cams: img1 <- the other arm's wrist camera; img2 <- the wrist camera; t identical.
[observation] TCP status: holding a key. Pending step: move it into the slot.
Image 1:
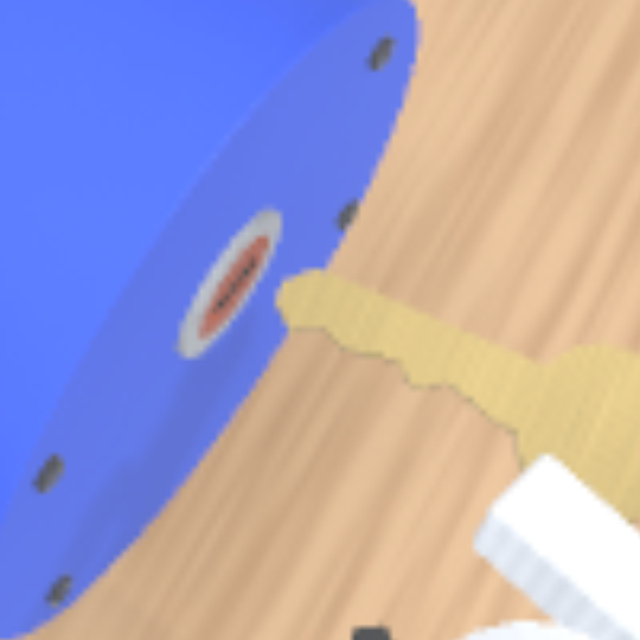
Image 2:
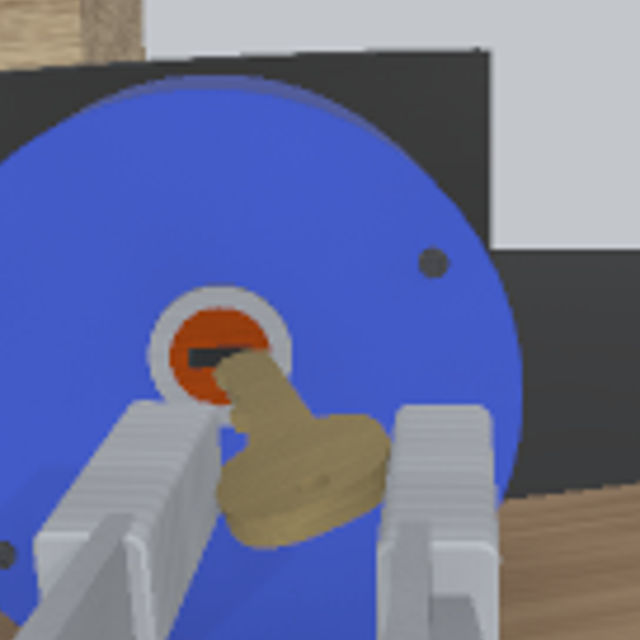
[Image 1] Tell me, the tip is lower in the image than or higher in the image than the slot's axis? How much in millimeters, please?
Higher, 2.4 mm
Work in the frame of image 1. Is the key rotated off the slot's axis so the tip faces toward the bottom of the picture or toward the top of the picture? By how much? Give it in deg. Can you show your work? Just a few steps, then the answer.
Tip at (279, 292)
30 mm back along its center line: (508, 391)
If it were straight, that would be at (489, 425)
The difference has a component of 39.7 px toward the top of the picture
At about 8.39 px/mm, that's 39.7 / 8.39 = 4.7 mm
Its rear end leans asin(4.7 / 30) = 9° that way, so its tip points toward the bottom of the picture
So: Down, 9 deg
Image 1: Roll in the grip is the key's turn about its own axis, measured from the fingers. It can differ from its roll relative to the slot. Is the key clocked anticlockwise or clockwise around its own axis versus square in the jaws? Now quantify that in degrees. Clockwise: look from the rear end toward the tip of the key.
Anticlockwise, 18 deg
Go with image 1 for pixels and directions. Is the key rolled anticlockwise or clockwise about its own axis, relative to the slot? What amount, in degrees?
Anticlockwise, 17 deg
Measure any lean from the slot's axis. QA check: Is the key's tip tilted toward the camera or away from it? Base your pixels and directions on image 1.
The tip is tilted 6° toward the camera.
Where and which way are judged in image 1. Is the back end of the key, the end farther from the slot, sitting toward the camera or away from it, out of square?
Away from it
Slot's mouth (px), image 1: (234, 286)
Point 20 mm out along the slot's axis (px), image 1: (371, 374)
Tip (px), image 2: (236, 363)
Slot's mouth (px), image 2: (220, 357)
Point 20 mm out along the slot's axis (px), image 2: (216, 398)
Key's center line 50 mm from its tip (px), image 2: (321, 503)
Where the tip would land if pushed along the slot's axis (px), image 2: (236, 354)
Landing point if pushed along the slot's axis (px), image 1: (245, 271)
